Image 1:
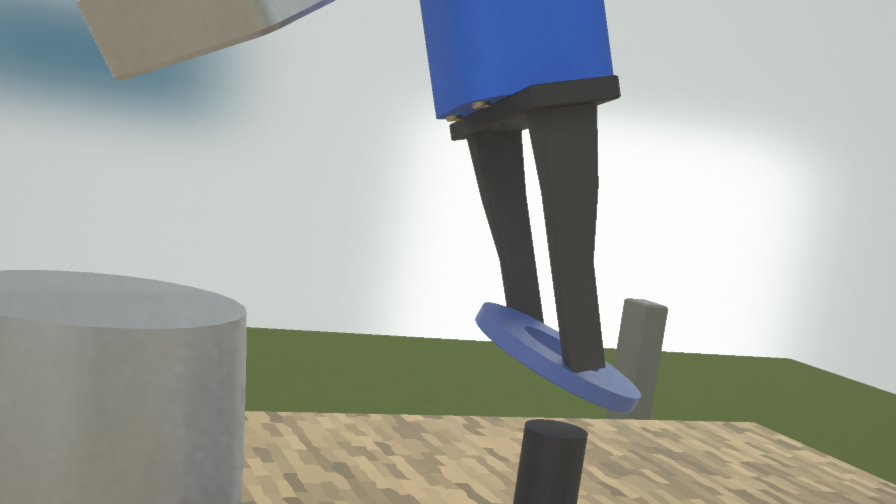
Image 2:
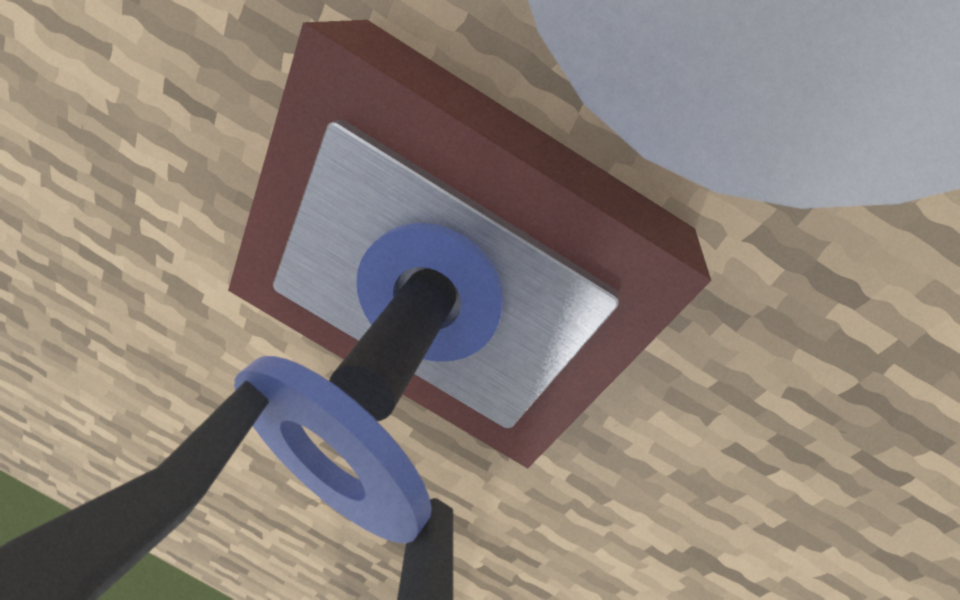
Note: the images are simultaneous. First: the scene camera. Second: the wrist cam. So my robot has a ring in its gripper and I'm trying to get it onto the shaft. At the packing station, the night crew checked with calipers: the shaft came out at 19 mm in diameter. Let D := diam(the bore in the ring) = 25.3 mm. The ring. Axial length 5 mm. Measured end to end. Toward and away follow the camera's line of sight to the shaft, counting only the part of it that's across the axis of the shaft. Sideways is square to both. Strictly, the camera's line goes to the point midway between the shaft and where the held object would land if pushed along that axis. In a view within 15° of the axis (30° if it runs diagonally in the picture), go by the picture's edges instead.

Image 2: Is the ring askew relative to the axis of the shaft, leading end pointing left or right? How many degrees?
right, 10°

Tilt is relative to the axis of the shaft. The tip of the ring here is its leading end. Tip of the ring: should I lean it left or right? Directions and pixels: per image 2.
Left.

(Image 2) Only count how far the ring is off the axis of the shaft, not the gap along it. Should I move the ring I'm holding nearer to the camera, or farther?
I should move it farther.

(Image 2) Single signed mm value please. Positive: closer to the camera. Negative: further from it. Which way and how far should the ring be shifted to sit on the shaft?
-3.4

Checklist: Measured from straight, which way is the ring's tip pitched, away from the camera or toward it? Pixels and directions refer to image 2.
The tip is pitched 19° toward the camera.
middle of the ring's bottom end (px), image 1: [552, 363]
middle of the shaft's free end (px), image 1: [556, 428]
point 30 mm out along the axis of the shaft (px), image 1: [571, 330]
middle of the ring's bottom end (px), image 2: [337, 444]
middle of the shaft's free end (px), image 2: [361, 394]
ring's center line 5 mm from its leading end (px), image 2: [322, 461]
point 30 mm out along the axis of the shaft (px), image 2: [300, 483]
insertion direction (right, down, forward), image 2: [0.24, -0.48, 0.84]
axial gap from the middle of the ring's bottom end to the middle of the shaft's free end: 19.4 mm
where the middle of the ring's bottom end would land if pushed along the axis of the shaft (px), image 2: [372, 391]
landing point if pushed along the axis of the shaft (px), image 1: [543, 426]
